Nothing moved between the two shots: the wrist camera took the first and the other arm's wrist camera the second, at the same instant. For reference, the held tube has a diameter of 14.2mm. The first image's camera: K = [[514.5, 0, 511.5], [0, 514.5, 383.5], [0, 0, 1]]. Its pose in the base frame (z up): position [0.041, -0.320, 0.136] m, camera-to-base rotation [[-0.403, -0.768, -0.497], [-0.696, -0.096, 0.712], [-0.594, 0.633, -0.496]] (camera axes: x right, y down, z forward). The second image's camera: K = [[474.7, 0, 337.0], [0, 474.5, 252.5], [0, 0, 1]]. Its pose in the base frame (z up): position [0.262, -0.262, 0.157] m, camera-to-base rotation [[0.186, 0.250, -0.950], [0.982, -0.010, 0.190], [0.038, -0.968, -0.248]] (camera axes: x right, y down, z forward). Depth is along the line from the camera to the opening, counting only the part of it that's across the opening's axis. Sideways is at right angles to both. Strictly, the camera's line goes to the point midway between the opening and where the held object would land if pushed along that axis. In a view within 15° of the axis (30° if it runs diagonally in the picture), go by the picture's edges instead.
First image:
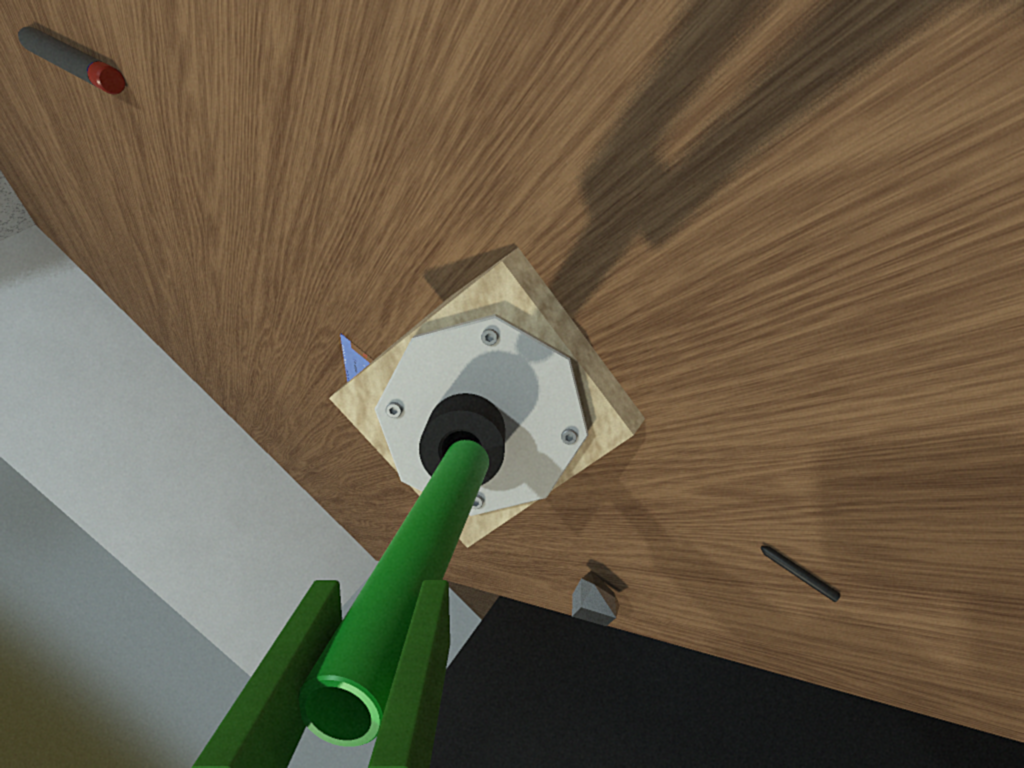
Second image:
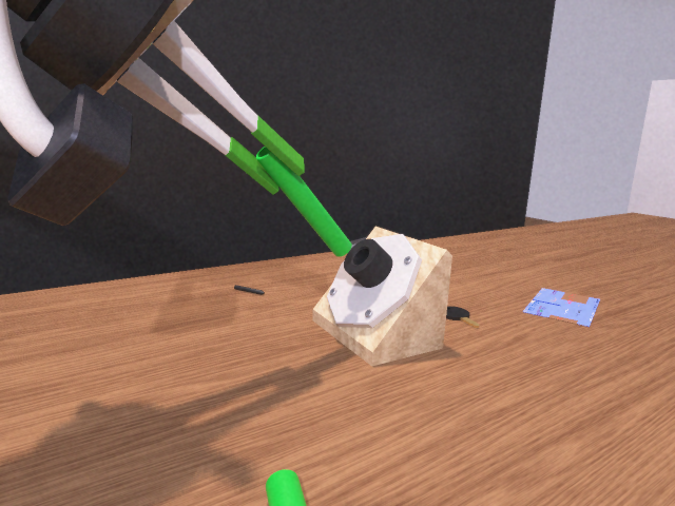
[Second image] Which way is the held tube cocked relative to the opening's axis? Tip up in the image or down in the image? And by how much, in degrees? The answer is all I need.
7° down
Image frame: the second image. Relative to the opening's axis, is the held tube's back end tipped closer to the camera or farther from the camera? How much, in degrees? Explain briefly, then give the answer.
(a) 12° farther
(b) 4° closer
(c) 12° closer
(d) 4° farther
Tip at (342, 248)
50 mm back along its center line: (303, 199)
If it were straight, that would be at (295, 204)
The difference has a component of 2.1 px closer to the camera
At about 0.66 px/mm, that's 2.1 / 0.66 = 3.2 mm
Its back end leans asin(3.2 / 50) = 4° that way, so its tip points farther from the camera
Final answer: b
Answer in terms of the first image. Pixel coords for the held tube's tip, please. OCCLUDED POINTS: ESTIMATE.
(467, 460)
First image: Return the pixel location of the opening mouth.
(461, 450)
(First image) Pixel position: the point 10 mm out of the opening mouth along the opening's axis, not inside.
(459, 463)
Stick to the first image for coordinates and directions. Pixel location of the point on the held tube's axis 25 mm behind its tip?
(447, 499)
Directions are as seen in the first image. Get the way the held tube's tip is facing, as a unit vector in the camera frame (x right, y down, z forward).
[0.14, -0.29, 0.95]
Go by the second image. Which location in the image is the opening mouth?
(360, 255)
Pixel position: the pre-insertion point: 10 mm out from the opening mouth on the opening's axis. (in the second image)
(351, 247)
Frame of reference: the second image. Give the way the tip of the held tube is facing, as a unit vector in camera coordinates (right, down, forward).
[0.51, 0.63, 0.59]
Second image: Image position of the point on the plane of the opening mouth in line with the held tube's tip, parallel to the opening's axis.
(356, 261)
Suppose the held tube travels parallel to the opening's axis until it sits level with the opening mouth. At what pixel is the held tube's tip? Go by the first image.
(471, 440)
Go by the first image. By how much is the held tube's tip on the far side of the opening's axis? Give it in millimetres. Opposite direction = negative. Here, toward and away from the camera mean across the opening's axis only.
-4.6
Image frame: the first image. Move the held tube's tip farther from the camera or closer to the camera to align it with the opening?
farther
